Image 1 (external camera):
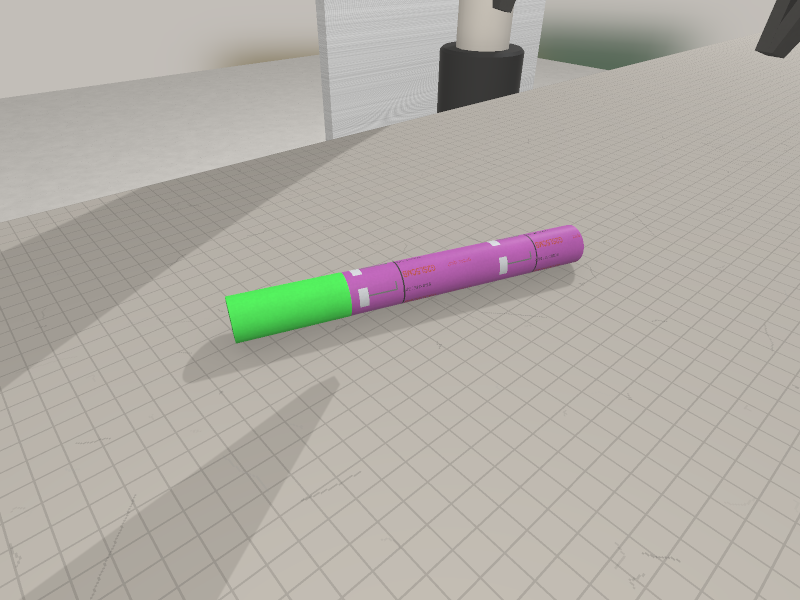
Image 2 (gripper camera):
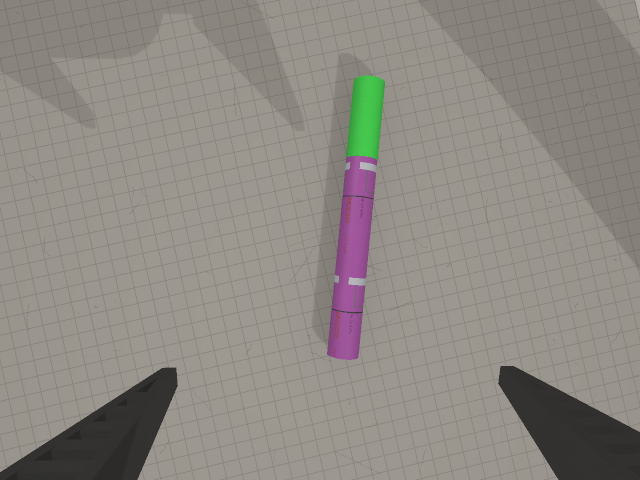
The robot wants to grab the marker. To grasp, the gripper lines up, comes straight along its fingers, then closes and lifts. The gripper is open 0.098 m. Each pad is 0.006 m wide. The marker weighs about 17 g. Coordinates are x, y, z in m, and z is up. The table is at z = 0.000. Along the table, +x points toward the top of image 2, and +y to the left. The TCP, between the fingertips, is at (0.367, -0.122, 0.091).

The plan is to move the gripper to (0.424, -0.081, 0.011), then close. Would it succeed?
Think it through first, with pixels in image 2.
Open fingertips: (144, 211) and (342, 212)
Their height above the table: 0.011 m
Way in: a finger hits the marker at (351, 219).
Answer: No.

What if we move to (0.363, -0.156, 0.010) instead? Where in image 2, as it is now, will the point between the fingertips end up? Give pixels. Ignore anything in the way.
(394, 332)

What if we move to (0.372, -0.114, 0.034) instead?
(310, 323)

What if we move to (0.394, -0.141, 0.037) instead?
(373, 275)

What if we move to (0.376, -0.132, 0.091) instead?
(371, 344)

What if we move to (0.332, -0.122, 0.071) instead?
(335, 458)

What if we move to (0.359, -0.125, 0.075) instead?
(344, 384)

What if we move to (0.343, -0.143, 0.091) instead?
(409, 454)

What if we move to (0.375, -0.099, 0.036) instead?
(276, 316)
